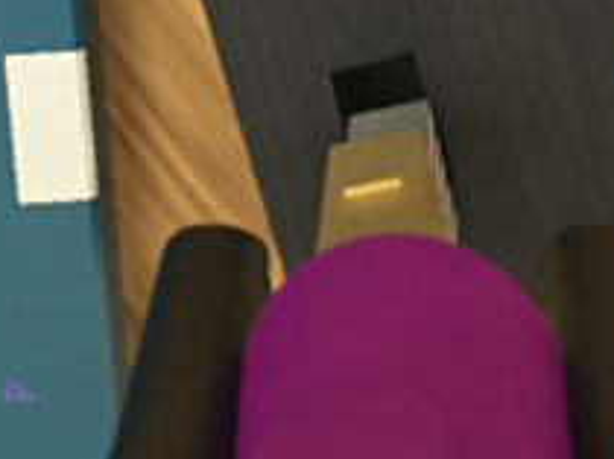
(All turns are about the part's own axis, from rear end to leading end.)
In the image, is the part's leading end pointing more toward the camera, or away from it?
Away
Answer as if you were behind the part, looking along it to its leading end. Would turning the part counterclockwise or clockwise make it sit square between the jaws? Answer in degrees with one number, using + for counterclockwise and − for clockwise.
-13
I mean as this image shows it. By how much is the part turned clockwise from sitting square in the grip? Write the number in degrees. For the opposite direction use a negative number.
-13
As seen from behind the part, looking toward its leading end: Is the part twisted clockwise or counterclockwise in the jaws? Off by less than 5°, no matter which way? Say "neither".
Counterclockwise
